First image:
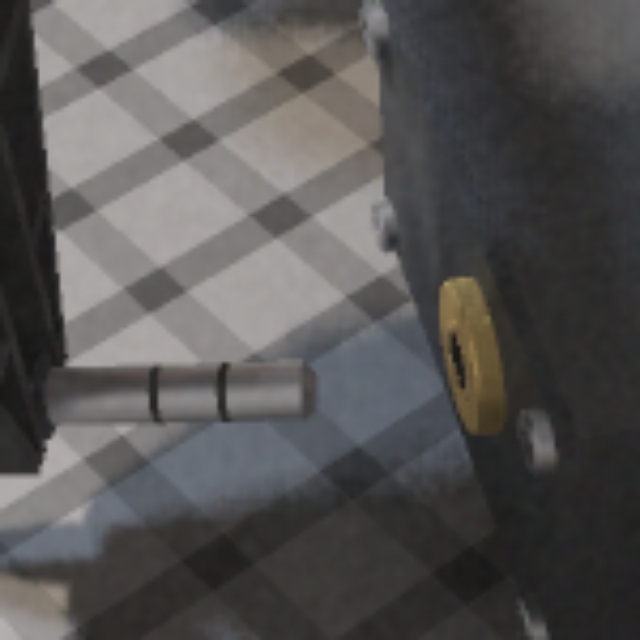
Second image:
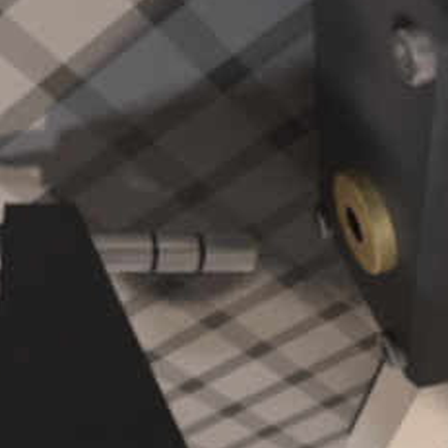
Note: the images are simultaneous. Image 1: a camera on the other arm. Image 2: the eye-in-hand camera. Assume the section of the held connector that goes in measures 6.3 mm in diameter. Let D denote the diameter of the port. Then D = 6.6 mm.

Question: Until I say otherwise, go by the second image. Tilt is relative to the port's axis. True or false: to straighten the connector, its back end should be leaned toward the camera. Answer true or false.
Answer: false
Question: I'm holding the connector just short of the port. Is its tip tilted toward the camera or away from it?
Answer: Away from the camera.
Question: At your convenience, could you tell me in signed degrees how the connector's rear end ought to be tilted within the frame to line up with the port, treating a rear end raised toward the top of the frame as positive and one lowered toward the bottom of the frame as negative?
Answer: -15°
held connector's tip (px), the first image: (314, 390)
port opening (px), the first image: (458, 359)
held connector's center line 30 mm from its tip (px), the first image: (45, 396)
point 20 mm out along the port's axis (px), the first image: (276, 398)
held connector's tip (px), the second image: (254, 251)
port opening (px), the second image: (354, 223)
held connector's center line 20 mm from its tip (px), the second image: (132, 252)
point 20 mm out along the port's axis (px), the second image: (229, 258)
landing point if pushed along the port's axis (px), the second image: (354, 223)
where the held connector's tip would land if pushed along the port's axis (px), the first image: (458, 359)
